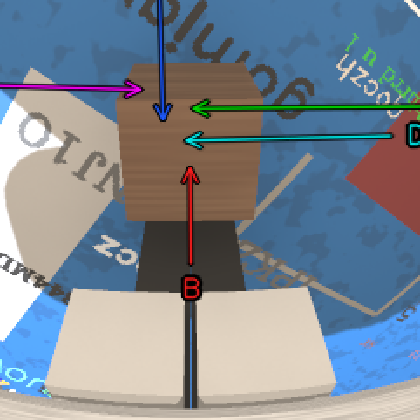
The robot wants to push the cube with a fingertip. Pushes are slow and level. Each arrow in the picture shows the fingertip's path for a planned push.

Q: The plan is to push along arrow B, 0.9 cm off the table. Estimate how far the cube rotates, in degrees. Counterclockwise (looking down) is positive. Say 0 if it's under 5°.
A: 0
